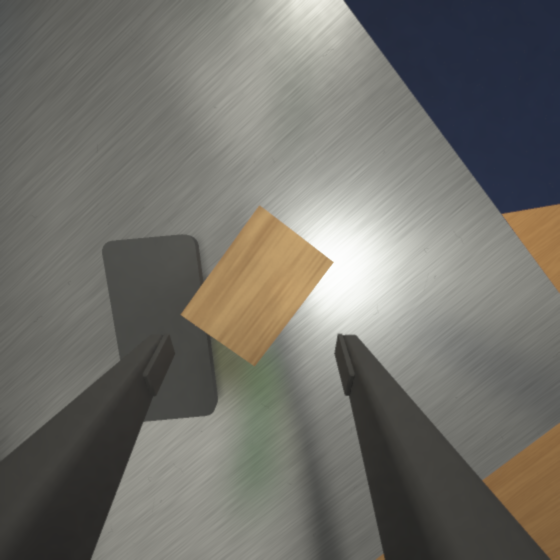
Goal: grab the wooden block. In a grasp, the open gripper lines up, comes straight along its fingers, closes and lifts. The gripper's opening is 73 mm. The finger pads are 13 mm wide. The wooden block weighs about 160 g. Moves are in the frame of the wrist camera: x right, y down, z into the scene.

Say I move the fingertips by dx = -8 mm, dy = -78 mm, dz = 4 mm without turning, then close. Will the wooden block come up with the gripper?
No.

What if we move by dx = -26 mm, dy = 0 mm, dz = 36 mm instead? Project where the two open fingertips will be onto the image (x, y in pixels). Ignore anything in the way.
(155, 328) and (279, 328)

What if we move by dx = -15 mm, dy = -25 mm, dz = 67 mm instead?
(191, 284) and (293, 284)

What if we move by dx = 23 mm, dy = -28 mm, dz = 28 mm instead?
(236, 281) and (366, 281)

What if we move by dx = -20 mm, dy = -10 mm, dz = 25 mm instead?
(156, 313) and (288, 313)
